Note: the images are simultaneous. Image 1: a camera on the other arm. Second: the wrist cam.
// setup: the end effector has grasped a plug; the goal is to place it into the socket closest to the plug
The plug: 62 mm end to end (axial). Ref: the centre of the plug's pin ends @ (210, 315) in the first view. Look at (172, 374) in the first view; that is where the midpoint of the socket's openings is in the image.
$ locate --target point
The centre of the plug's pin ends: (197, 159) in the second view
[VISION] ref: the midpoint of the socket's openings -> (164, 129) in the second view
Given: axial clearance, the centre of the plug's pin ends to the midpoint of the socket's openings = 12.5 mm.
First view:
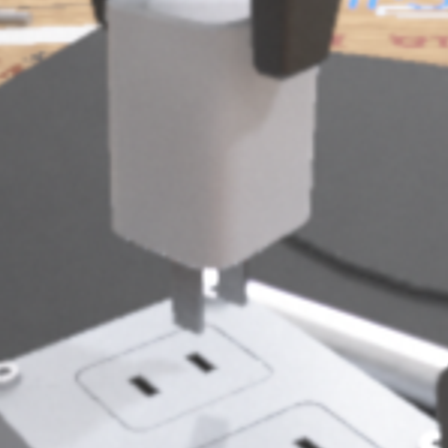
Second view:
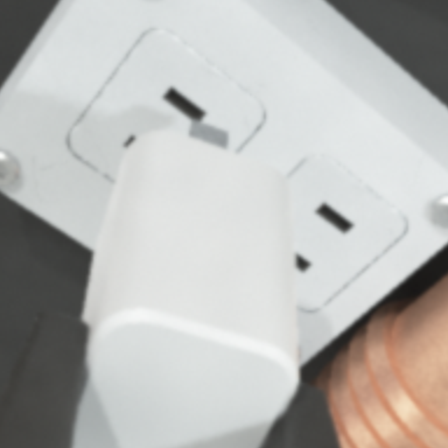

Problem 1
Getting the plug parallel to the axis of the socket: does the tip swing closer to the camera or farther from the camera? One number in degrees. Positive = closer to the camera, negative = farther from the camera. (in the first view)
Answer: 1
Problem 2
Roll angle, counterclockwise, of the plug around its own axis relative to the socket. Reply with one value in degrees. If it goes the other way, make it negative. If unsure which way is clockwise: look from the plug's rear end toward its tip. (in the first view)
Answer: 18
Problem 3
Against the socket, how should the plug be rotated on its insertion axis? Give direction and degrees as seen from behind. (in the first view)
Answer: Clockwise 18°
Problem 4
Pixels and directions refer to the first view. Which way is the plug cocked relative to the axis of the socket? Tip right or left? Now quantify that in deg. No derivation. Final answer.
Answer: Left, 4°
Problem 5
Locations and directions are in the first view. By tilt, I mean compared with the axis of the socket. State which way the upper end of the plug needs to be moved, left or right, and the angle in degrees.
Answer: Left, 4 degrees
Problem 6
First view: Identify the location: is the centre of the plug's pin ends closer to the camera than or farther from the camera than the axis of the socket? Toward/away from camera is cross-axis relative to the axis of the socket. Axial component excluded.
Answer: Closer
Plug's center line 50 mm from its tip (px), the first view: (213, 58)
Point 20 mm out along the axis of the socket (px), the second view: (147, 193)
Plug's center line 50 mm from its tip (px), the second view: (181, 354)
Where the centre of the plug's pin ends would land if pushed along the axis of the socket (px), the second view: (206, 120)
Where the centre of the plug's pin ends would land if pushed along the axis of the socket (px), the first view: (214, 372)
